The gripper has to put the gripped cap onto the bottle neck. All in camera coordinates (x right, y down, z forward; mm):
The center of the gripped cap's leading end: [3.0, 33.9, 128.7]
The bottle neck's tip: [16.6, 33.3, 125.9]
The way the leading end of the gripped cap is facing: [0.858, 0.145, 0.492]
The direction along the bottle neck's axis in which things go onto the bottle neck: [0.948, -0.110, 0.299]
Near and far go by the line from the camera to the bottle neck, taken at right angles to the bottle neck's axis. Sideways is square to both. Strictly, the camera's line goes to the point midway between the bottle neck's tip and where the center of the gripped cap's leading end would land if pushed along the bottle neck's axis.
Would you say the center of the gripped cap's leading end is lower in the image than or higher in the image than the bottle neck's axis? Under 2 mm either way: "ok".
higher

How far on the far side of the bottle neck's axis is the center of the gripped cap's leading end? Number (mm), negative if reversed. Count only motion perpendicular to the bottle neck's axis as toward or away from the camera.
6.2

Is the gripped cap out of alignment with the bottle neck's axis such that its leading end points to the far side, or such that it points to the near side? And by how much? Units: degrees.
far side, 16°

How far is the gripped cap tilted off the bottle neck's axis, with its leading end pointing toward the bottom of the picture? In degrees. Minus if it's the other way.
10
